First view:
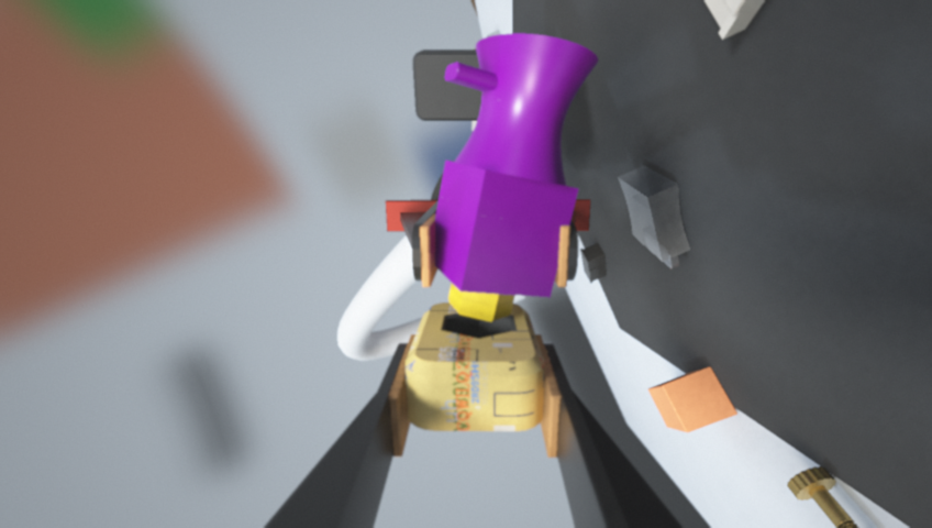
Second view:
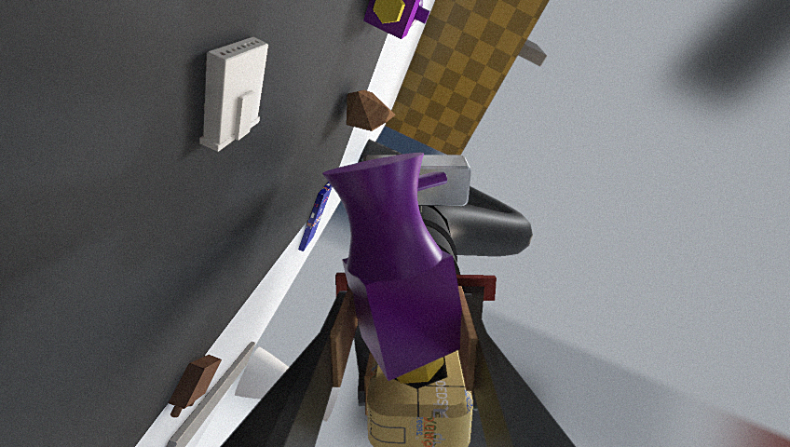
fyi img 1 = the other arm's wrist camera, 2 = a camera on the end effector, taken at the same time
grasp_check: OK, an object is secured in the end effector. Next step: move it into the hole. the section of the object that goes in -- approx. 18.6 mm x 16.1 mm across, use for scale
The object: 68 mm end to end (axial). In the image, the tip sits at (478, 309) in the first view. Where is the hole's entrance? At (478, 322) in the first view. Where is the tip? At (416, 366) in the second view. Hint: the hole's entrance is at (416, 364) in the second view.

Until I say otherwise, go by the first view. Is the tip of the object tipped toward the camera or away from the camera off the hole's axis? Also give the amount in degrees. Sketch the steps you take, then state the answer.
If it were straight, the object would be seen about 71° from end-on
It's seen about 70° from end-on
Its tail end leans 71 - 70 = 1° toward the camera, so its tip points away from the camera
=> Away, 1 degree

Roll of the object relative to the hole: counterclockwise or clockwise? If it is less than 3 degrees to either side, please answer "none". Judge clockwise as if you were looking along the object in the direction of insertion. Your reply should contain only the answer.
Counterclockwise

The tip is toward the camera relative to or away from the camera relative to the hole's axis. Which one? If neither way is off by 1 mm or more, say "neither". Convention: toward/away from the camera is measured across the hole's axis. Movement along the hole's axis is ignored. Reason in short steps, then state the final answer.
The first view: tip at (478, 309), hole at (478, 322)
The second view: tip at (416, 366), hole at (416, 364)
Let g be the gap along the axis, d the offset away from the first view's camera, and s the offset to the right in the first view
s ≈ 0.0 mm
In the first view it looks 3.8 mm out along the axis: 0.94 g + 0.35 d = 3.8
In the second view it looks -0.5 mm out along the axis: 0.8 g - 0.6 d - 0.02 s = -0.5
Solving: g = 2.5 mm, d = 4.2 mm
=> Away

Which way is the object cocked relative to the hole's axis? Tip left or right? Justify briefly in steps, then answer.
Tip at (478, 309)
50 mm back along its center line: (517, 130)
If it were straight, that would be at (478, 127)
The difference has a component of 39.4 px right
At about 3.84 px/mm, that's 39.4 / 3.84 = 10.3 mm
Its tail end leans asin(10.3 / 50) = 12° that way, so its tip points left
=> Left
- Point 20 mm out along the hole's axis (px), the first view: (478, 252)
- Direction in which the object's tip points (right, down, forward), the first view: [-0.20, 0.95, 0.25]
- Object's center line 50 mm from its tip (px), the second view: (385, 223)
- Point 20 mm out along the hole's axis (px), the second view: (417, 313)
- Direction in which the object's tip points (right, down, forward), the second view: [0.20, 0.95, 0.25]
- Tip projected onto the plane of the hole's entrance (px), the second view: (416, 373)
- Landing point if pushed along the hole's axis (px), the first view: (478, 317)

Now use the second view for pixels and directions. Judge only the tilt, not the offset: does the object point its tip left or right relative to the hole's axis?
Right

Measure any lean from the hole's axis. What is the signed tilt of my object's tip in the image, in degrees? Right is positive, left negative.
12°
